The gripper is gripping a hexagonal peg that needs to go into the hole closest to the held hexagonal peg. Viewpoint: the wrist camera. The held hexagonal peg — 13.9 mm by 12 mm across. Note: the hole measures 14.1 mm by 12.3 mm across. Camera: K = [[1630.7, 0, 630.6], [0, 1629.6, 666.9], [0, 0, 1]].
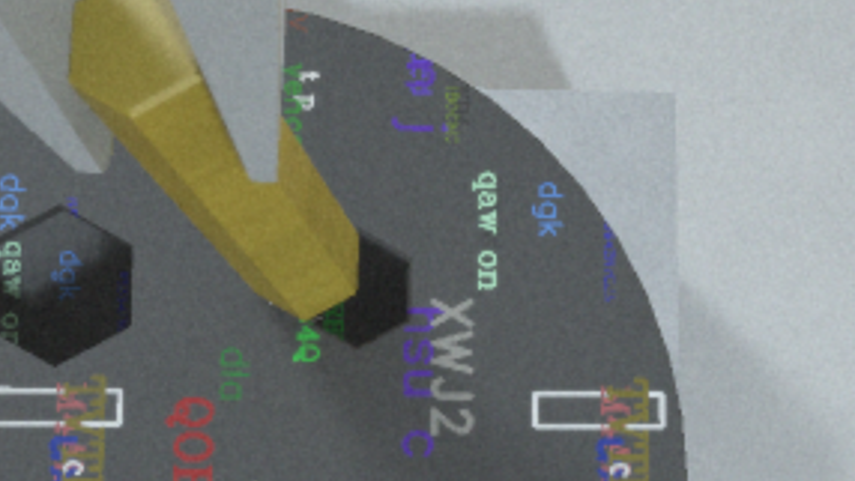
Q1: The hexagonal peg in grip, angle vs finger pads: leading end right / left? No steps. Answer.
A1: right
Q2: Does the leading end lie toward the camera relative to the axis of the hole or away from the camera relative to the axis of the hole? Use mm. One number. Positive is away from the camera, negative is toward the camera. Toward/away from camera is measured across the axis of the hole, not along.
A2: 4
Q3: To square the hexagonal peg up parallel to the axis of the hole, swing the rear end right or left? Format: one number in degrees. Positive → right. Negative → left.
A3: 7
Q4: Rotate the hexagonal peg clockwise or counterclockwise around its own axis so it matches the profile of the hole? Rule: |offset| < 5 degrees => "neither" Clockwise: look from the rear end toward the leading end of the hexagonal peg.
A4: neither
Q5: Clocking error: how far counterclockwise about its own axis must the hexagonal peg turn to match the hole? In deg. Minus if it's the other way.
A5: 2
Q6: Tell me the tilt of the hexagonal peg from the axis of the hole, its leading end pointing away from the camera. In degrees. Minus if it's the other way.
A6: -3
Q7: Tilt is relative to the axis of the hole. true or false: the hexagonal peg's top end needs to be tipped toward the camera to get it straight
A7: true
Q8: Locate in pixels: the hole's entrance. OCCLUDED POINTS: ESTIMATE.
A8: (356, 288)
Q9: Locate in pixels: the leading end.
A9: (308, 266)
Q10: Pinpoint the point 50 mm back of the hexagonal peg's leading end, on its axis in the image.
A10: (150, 59)
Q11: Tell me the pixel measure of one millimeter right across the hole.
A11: 8.5
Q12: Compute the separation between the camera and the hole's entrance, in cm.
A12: 20.0 cm
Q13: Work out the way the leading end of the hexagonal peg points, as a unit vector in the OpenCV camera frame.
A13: [0.08, 0.12, 0.99]
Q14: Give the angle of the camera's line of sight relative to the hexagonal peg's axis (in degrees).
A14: 26 degrees
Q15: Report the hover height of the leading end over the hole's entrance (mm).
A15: 1 mm
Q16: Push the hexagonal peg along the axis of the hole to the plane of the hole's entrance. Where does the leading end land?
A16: (309, 268)
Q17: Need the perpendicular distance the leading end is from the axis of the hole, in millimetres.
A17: 6 mm
